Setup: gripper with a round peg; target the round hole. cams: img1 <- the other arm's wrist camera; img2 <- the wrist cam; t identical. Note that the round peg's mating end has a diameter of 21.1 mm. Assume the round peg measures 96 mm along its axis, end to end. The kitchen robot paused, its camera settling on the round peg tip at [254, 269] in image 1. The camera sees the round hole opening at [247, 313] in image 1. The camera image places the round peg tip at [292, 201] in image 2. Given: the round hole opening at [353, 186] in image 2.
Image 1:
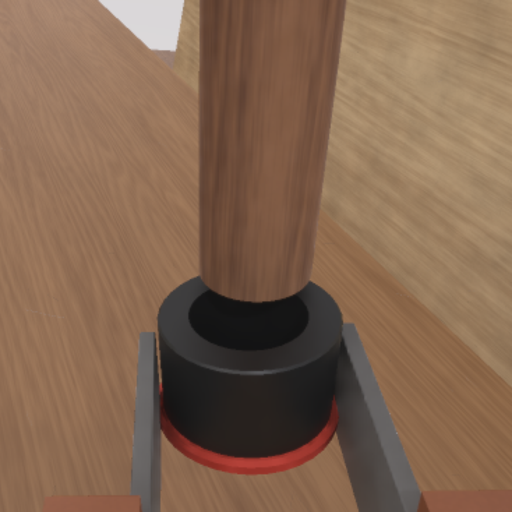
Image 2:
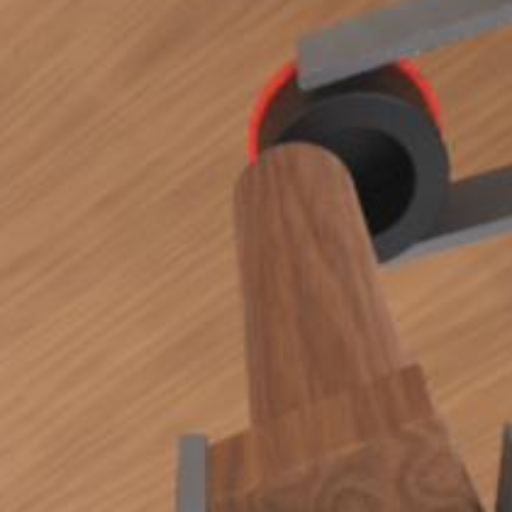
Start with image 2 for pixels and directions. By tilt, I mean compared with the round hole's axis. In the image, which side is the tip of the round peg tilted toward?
Left
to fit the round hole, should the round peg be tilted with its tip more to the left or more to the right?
right
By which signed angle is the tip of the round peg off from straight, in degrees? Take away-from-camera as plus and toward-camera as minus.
+2°
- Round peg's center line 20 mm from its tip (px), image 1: [260, 172]
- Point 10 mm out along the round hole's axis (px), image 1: [248, 266]
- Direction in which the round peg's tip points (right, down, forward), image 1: [0.09, 0.77, 0.63]
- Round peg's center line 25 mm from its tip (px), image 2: [304, 262]
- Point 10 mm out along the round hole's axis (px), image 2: [358, 210]
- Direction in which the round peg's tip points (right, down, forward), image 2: [0.06, -0.56, 0.83]
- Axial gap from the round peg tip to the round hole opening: 3.0 mm
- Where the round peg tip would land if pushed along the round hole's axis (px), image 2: [291, 194]
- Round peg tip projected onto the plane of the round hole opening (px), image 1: [253, 282]
